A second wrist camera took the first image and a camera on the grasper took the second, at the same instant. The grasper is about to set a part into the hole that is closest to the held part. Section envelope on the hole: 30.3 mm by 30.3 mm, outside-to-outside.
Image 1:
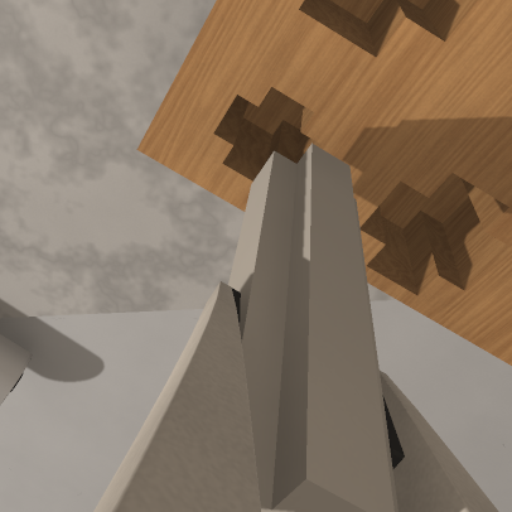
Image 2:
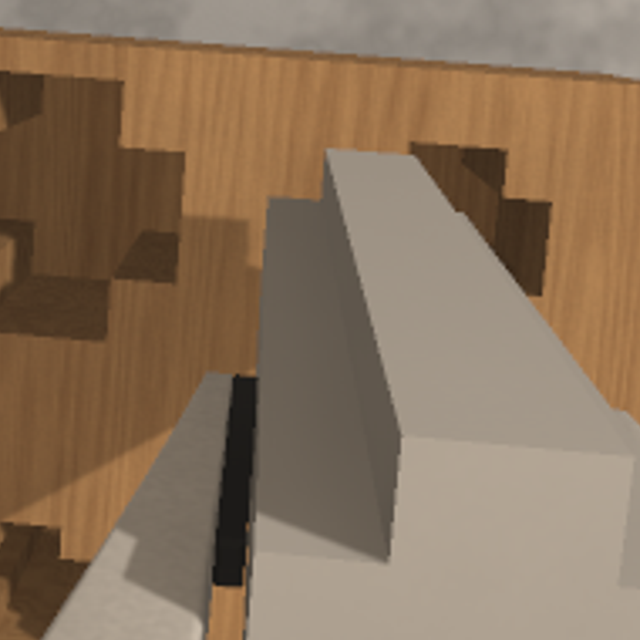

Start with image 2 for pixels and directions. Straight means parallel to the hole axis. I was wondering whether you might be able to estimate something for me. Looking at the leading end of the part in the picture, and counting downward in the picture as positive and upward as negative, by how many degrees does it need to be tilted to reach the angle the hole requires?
+2°

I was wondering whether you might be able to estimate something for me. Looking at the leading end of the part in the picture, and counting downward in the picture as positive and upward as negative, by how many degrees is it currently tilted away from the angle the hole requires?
-2°

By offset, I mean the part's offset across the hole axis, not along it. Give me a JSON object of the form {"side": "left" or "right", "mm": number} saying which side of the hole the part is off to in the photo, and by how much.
{"side": "left", "mm": 15.0}

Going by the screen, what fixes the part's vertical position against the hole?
Bring it lower
